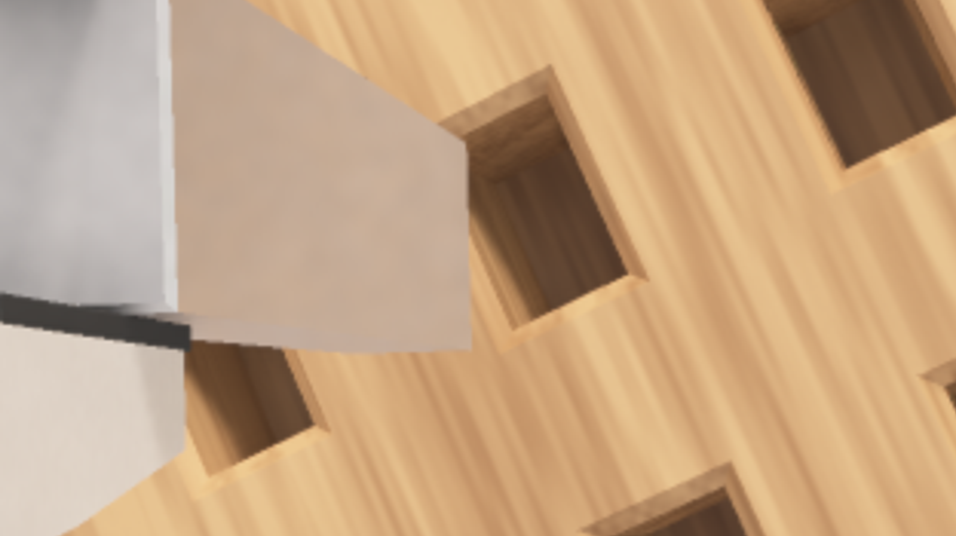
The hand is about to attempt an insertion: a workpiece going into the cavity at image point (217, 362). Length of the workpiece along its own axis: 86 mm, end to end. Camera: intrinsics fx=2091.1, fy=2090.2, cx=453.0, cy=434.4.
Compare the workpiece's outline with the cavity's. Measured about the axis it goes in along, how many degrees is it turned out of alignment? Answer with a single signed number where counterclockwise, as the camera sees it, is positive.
-23 degrees
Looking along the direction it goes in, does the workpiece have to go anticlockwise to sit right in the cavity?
Yes
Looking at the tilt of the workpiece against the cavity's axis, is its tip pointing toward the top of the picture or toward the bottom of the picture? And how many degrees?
1° up
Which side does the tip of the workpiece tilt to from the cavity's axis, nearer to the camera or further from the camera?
Further
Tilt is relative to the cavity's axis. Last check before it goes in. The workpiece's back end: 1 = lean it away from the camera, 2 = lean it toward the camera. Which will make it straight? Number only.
1
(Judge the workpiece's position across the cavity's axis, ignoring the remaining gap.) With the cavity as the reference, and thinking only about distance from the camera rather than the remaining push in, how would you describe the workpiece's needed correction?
Further from the camera
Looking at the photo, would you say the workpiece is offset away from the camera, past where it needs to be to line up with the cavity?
No
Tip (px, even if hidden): (410, 249)
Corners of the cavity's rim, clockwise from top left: (127, 301), (233, 247), (309, 425), (201, 477)
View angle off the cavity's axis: 22°
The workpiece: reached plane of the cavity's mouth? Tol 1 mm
No
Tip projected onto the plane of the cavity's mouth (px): (487, 277)
